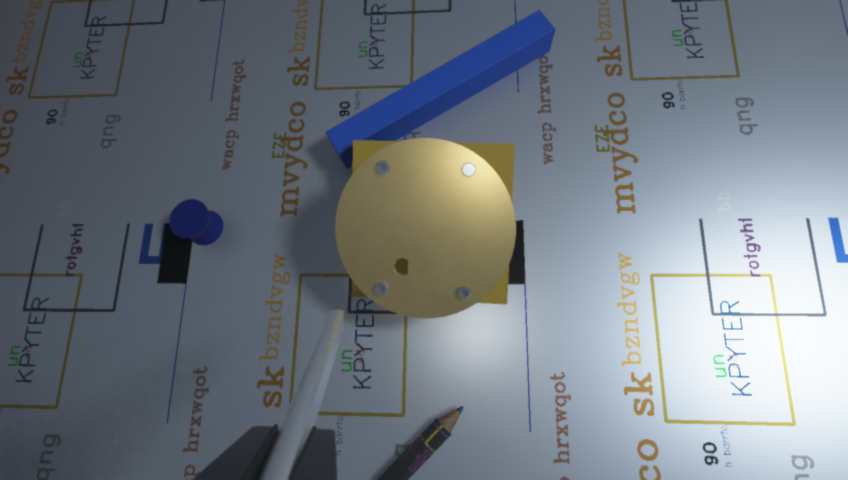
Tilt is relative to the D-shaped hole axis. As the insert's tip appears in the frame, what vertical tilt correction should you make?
Tip tilted down
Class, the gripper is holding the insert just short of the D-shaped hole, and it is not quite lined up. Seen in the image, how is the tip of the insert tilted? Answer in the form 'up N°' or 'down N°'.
up 4°
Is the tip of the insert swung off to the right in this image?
No.
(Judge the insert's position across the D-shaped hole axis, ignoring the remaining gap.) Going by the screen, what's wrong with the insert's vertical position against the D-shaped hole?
It's low
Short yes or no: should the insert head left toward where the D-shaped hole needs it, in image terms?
No
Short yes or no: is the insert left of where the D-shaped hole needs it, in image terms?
Yes
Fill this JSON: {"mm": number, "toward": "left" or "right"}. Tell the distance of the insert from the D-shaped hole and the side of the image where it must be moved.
{"mm": 9, "toward": "right"}
